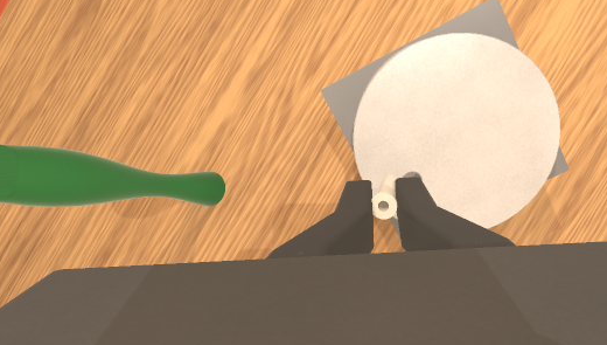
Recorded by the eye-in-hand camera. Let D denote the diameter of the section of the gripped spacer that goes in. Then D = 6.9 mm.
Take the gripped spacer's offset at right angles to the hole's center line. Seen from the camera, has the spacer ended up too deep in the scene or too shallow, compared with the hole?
Too shallow

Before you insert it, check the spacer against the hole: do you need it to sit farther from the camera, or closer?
Farther

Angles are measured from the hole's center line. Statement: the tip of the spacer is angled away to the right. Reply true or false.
true

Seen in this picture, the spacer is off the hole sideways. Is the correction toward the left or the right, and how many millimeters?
Toward the right, 9 mm

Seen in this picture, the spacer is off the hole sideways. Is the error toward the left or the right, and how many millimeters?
Toward the left, 9 mm

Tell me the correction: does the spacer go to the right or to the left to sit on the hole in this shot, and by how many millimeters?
To the right, 9 millimeters

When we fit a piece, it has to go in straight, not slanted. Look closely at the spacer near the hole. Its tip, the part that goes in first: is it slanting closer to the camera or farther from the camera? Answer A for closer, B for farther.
B

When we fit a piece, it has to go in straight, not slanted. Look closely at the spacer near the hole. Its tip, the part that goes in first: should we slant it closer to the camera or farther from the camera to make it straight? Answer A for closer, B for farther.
A
